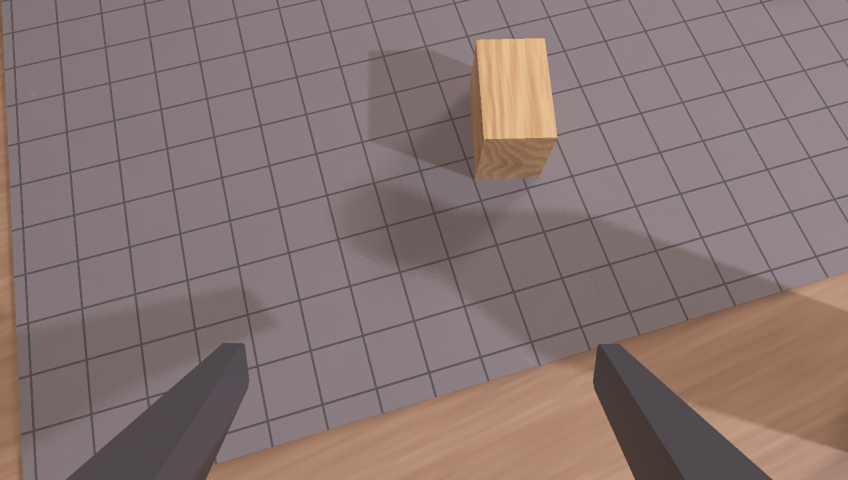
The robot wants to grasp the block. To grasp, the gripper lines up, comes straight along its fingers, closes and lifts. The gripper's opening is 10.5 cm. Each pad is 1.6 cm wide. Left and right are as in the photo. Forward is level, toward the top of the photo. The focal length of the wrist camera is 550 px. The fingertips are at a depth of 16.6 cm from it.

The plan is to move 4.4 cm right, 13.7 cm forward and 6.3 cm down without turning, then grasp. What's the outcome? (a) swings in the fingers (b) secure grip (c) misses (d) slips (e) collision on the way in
b

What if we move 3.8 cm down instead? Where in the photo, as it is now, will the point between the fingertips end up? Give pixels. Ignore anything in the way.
[421, 376]

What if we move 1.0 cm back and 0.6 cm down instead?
[421, 397]

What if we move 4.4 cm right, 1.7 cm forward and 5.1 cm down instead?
[531, 334]

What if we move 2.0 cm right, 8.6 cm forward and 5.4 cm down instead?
[465, 183]
